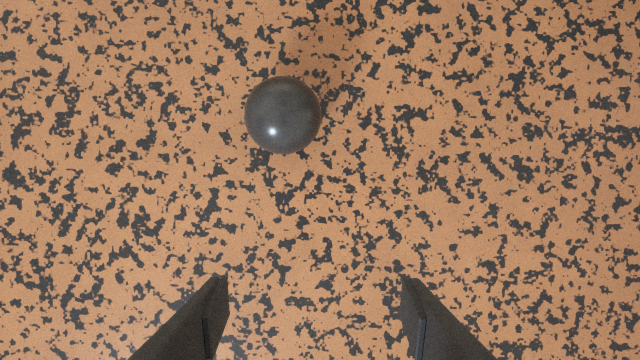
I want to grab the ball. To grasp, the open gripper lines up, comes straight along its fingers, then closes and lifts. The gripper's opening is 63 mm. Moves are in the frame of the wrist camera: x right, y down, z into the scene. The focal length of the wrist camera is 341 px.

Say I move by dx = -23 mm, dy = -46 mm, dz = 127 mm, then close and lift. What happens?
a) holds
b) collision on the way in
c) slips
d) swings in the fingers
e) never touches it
e

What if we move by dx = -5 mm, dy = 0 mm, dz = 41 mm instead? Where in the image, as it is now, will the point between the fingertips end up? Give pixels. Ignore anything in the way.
(306, 267)

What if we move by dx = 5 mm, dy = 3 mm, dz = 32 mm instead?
(327, 279)

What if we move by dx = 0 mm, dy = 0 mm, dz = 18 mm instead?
(315, 281)
